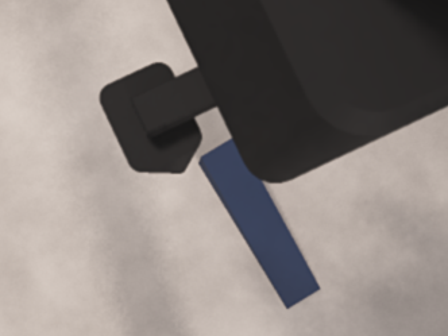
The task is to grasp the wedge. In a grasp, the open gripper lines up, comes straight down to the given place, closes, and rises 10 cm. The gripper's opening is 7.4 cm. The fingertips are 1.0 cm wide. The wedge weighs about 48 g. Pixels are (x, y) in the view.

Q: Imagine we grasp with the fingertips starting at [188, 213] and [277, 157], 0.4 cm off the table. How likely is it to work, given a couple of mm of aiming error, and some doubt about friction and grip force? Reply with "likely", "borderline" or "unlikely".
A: likely
